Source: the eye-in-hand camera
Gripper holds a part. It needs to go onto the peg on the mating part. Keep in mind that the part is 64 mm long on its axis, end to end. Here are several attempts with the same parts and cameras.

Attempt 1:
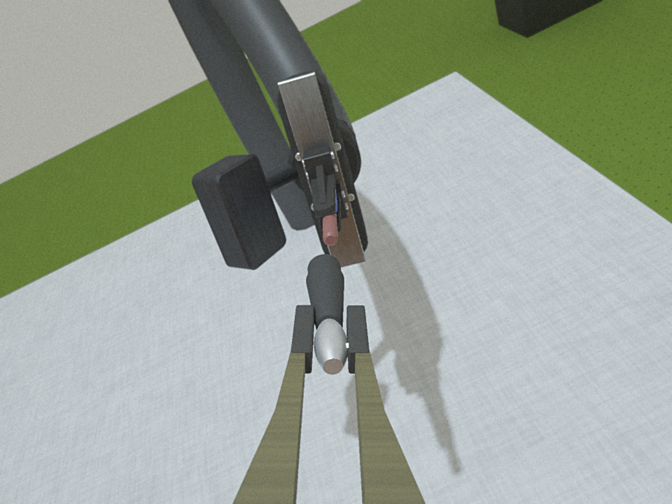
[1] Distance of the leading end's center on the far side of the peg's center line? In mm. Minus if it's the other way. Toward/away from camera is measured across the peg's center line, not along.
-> 1.9
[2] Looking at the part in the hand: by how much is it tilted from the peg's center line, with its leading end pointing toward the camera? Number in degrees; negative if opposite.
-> 0
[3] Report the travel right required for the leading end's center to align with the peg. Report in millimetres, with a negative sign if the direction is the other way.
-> 3.4
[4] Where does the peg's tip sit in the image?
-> [330, 240]

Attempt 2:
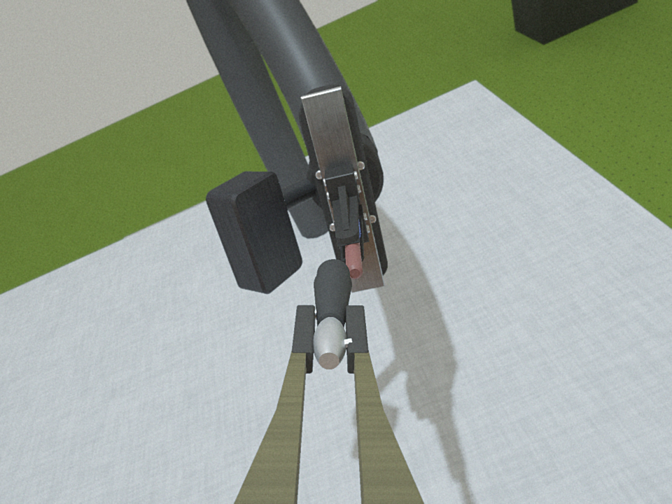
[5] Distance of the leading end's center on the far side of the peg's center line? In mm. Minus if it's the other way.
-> -0.9
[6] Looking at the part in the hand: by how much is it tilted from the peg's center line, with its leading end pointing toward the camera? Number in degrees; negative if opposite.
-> -5
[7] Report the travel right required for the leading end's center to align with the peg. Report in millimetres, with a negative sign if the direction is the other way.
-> 9.1
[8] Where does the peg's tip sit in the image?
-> [354, 273]

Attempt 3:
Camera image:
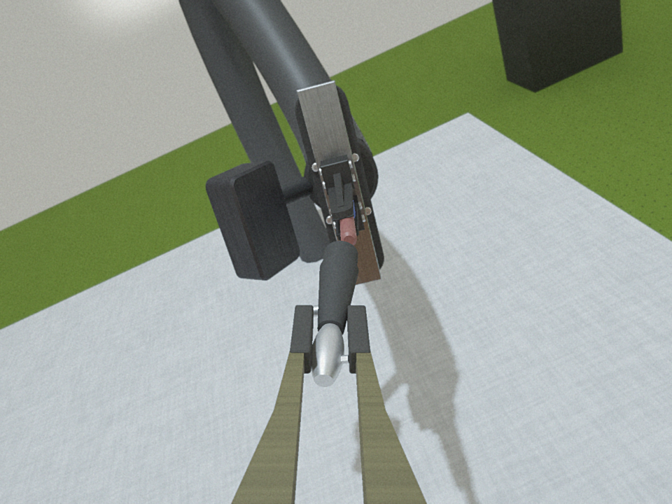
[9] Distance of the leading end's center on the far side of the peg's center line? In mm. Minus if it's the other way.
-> 0.8
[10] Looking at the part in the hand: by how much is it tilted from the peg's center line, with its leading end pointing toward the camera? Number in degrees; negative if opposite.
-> 17
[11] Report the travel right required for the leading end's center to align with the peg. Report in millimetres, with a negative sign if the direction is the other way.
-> 3.7
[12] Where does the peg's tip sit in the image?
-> [349, 240]

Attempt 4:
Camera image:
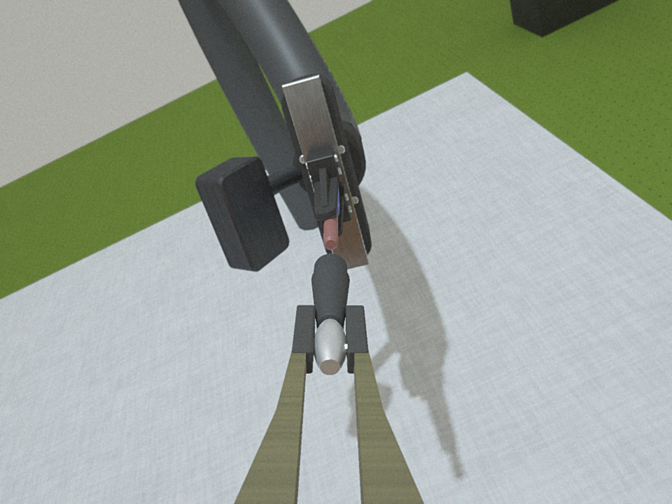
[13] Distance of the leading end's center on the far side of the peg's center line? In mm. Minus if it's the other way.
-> 0.0
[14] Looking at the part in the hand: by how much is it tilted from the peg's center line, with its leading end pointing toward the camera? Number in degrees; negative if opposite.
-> 0
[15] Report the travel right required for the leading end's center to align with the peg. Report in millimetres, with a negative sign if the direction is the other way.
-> 0.0
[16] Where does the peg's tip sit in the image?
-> [330, 244]

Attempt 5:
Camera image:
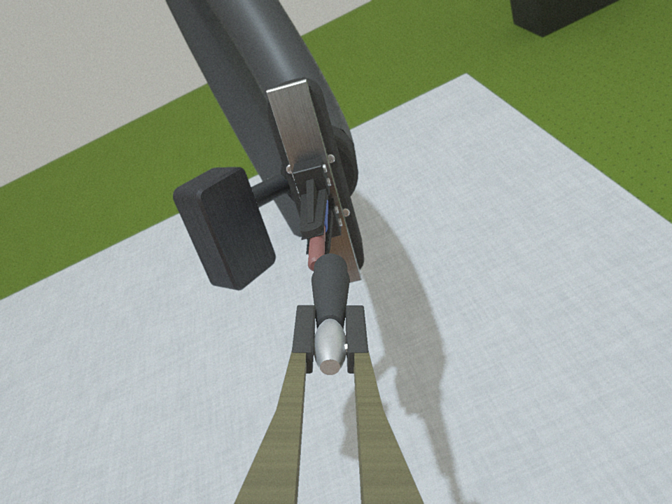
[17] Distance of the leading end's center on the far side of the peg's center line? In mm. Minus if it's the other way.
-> 0.5
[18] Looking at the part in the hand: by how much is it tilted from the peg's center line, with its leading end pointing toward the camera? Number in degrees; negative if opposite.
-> 0
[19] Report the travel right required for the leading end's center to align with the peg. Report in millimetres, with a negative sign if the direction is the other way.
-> -6.3
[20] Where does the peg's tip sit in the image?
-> [315, 265]

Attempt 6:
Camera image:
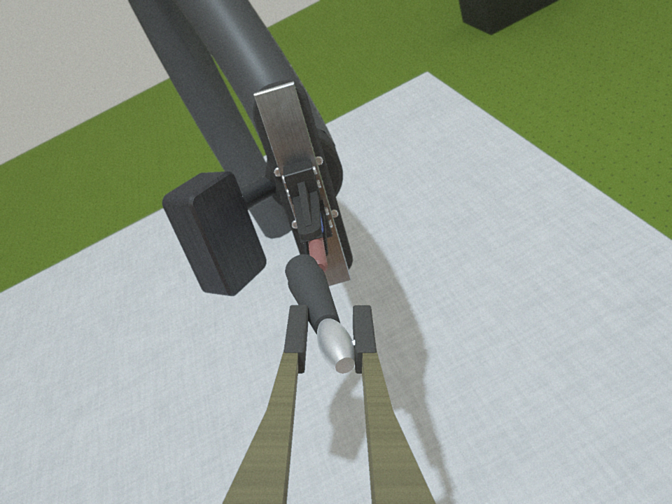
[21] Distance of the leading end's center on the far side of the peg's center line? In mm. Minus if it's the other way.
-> -1.5
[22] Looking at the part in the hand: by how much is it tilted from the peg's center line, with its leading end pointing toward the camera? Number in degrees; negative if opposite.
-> 1
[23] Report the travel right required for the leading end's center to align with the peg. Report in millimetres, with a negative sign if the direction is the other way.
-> 7.6
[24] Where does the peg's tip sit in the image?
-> [319, 268]

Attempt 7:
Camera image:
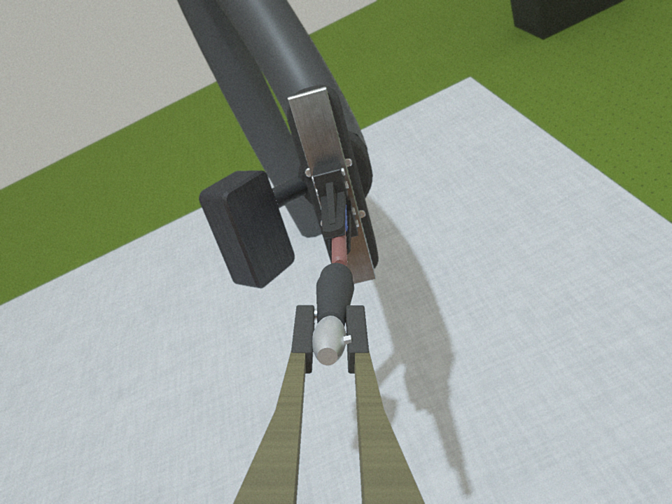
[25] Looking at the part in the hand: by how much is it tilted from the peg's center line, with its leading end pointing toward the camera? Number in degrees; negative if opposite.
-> -8
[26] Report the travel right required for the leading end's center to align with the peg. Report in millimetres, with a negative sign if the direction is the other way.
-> 1.6
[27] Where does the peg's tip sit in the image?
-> [339, 264]

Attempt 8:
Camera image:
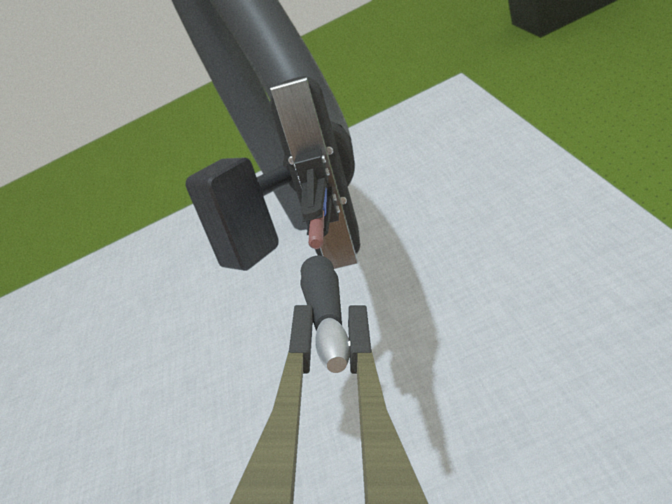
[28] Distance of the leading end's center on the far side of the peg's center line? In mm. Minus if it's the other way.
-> -1.6
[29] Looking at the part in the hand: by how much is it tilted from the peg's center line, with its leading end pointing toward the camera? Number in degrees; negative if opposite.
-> -2
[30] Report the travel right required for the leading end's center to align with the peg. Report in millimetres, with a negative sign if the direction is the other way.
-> -1.4
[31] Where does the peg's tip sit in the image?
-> [315, 243]
